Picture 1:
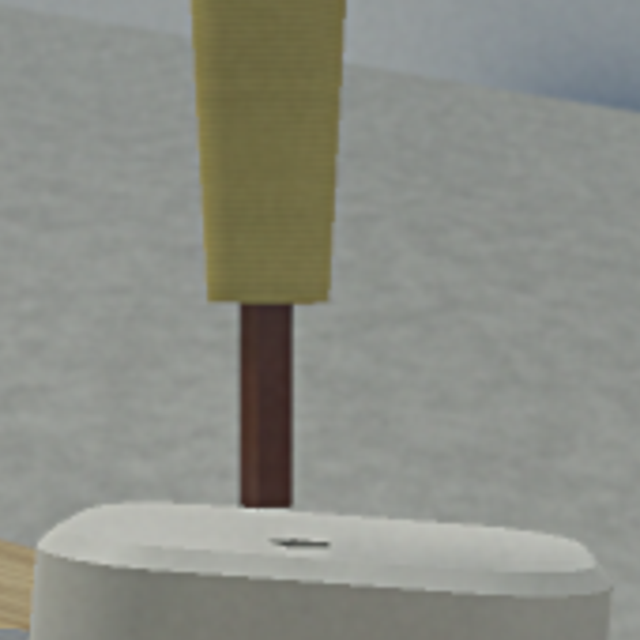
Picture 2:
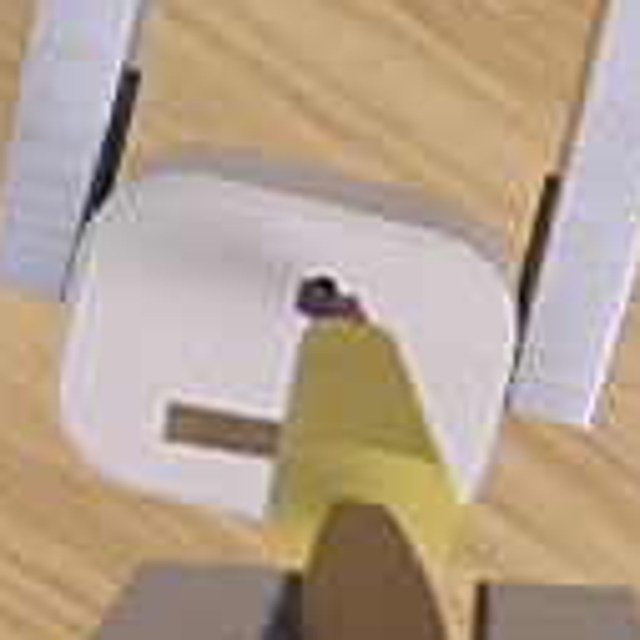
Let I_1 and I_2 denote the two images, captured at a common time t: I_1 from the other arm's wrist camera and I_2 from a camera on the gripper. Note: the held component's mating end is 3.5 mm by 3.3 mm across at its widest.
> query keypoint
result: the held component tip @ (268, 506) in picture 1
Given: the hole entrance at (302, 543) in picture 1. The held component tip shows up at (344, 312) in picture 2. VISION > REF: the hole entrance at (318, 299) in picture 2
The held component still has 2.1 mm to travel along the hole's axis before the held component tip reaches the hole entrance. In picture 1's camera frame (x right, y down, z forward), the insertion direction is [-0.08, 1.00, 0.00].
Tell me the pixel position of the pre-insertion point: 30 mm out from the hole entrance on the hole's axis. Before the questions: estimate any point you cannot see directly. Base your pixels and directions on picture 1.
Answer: (340, 51)

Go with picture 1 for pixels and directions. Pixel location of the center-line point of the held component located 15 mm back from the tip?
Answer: (268, 259)

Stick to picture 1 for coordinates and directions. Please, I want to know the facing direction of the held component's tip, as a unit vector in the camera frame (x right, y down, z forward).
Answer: [0.00, 1.00, 0.01]

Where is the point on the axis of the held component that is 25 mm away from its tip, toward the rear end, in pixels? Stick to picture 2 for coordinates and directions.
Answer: (352, 407)

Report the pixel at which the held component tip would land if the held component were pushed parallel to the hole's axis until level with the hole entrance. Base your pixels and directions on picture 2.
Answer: (346, 306)

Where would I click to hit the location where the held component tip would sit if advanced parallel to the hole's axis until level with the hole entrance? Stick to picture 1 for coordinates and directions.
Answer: (266, 541)

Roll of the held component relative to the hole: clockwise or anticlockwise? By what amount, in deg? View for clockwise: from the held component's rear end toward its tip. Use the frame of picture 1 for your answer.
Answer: Can't tell exactly from this view: somewhere between 2° clockwise and 26° anticlockwise. I'd look again from closer, or from another side.

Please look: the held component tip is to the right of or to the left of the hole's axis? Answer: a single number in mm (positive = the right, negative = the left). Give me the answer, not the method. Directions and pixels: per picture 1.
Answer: -2

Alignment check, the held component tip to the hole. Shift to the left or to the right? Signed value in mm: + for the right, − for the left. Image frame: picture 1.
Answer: 2

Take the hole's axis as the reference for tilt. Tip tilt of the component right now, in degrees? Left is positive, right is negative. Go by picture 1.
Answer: -4°

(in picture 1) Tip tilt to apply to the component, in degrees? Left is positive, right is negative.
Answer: +4°

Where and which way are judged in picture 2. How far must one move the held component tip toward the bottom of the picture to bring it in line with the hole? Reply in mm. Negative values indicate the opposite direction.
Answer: -1
